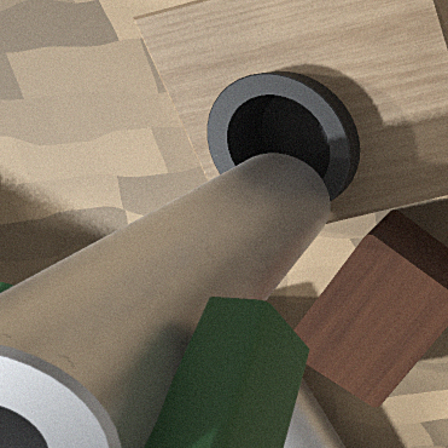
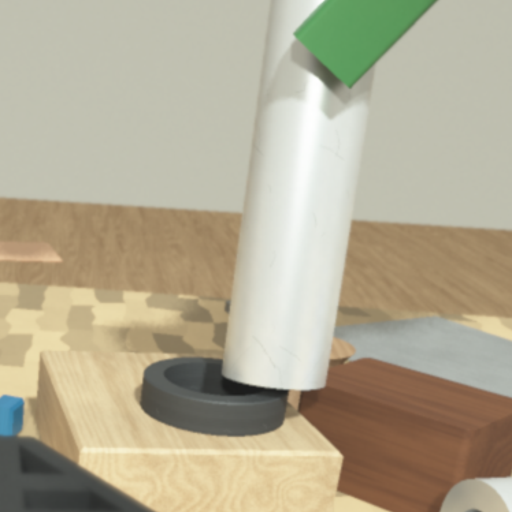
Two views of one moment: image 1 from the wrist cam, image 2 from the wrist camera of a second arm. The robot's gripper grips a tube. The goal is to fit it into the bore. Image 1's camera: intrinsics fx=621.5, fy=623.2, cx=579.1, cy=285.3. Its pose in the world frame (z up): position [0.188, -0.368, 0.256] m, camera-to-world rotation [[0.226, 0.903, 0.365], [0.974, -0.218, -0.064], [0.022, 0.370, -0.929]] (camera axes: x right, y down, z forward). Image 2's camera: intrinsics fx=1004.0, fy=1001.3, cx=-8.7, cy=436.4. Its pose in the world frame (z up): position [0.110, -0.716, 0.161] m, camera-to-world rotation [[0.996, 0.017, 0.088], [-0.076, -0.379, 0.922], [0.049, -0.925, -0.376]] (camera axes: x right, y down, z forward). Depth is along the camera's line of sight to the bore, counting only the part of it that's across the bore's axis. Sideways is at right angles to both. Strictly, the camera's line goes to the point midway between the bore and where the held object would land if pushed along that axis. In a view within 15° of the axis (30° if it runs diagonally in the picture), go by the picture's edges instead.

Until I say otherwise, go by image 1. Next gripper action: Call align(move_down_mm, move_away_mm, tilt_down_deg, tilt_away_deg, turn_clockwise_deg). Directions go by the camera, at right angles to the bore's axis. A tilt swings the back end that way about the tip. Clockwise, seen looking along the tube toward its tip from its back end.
align(-13.4, -7.5, -3, 7, 0)
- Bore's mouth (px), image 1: (278, 147)
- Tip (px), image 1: (280, 201)
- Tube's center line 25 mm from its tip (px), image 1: (252, 224)
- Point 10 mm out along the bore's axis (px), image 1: (263, 153)
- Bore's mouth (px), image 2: (215, 378)
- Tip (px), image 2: (272, 378)
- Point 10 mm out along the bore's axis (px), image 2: (220, 344)
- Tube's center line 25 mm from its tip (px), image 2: (285, 288)
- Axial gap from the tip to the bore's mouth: 2.0 mm
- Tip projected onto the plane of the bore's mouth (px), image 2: (271, 385)
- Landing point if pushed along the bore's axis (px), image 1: (283, 199)
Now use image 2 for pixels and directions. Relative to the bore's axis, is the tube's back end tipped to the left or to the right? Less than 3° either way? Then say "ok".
ok
